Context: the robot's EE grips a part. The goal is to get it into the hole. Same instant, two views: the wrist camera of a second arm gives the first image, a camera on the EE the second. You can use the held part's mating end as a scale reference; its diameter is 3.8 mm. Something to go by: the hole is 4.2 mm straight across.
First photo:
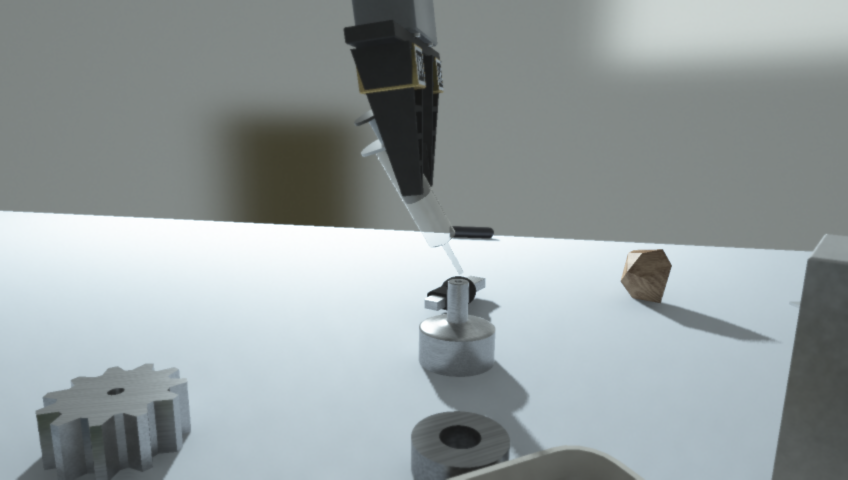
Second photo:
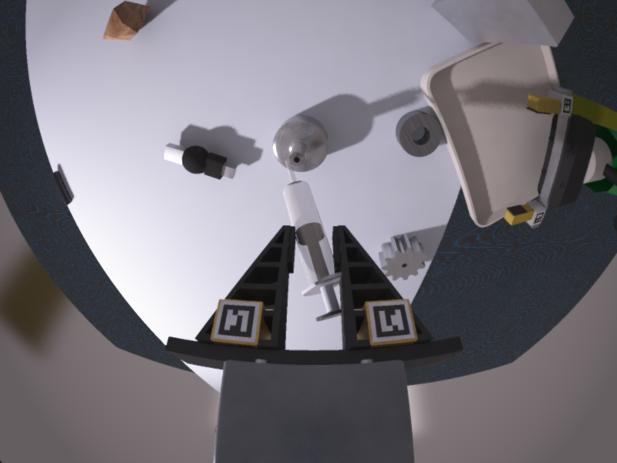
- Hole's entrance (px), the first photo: (458, 281)
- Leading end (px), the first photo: (461, 273)
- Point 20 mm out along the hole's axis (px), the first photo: (459, 244)
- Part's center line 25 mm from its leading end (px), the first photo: (440, 236)
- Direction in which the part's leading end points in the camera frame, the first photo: [0.46, 0.80, 0.39]
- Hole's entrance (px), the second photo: (296, 159)
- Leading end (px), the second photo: (287, 160)
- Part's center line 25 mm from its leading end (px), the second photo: (296, 191)
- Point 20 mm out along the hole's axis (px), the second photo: (293, 172)
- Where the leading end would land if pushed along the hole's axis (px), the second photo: (288, 158)
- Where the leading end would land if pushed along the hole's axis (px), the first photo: (461, 278)

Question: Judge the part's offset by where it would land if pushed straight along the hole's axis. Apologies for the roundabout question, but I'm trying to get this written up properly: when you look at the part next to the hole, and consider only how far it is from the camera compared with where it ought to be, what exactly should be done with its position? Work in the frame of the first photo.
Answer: Move it closer to the camera

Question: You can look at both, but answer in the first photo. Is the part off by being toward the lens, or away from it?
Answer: Away from the lens, 5.4 mm.

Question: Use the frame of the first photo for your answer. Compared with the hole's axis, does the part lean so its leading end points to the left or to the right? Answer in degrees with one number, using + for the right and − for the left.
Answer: 27

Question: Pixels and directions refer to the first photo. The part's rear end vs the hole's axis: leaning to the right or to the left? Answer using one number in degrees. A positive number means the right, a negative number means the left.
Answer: -27

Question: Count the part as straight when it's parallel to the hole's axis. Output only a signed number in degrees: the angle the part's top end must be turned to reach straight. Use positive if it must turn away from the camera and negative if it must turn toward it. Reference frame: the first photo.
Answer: 17

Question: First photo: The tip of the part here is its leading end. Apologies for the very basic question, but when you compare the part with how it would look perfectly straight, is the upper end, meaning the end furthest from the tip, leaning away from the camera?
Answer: No
